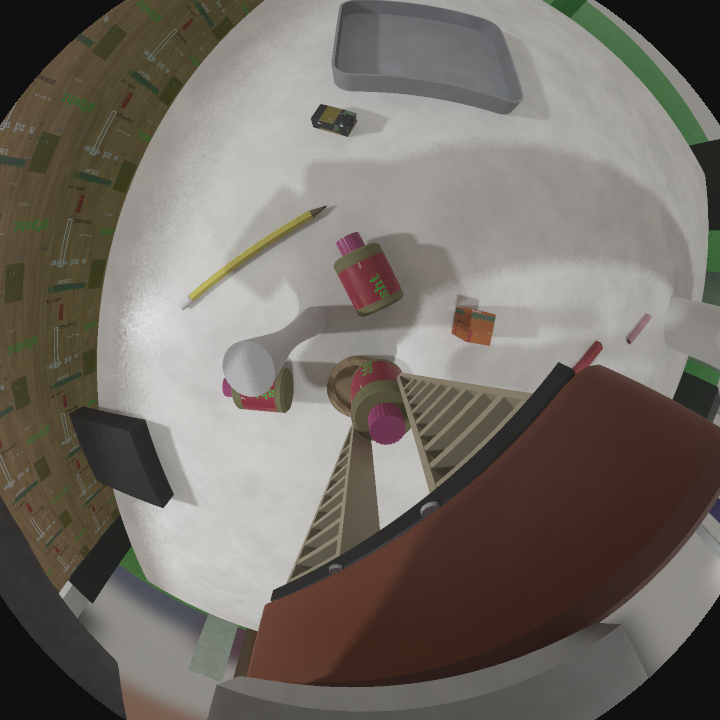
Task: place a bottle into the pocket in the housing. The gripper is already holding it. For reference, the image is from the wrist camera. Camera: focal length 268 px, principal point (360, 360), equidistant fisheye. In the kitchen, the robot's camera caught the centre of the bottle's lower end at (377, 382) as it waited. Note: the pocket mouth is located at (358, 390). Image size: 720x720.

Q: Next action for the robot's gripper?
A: Tilt the bottle's tail end 5° nearer to the camera, pivoting on its leading end. Shift the bottle 13.8 mm to the left and 15.9 mm further from the camera. Then slide it straight in.
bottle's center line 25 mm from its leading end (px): (381, 401)
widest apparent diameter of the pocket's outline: 48 px
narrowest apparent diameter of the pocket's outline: 45 px
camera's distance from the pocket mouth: 20.7 cm
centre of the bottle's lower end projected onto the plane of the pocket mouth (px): (375, 369)
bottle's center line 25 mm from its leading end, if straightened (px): (380, 398)
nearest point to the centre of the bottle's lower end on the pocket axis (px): (358, 405)
